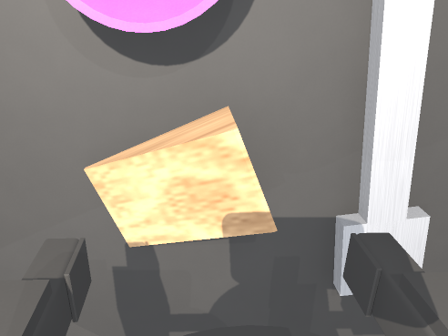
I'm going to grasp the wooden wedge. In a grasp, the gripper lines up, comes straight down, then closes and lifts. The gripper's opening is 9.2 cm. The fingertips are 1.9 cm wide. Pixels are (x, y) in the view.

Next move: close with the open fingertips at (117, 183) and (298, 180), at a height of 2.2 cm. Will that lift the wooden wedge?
No
